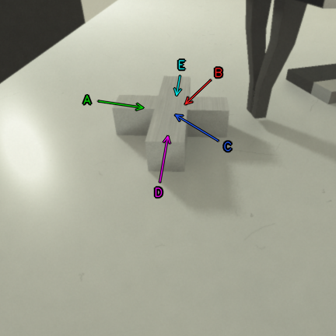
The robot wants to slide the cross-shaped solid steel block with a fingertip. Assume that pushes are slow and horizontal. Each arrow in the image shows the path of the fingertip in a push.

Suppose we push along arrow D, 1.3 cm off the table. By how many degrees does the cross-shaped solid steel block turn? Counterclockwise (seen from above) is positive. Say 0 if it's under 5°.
0
